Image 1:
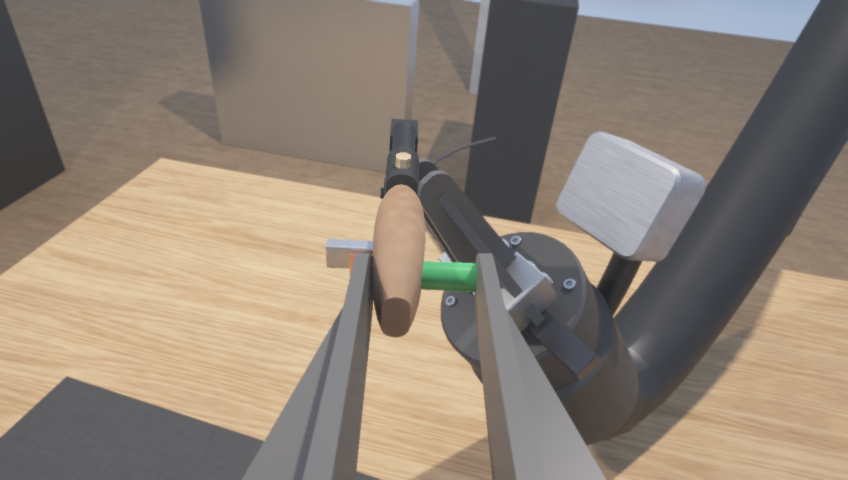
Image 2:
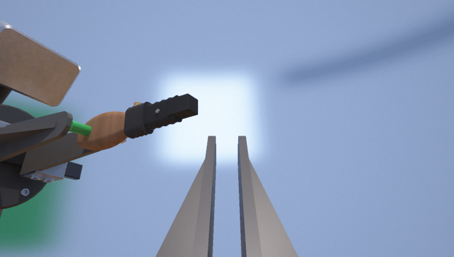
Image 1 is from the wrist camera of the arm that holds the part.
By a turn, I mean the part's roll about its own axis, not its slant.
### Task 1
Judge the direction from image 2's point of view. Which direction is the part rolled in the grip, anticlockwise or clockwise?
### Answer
anticlockwise
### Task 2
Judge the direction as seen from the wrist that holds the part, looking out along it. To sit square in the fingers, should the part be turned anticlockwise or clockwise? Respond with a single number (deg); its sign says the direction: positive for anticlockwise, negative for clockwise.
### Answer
4
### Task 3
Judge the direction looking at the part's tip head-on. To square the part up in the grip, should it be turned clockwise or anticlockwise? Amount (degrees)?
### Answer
clockwise, 4°
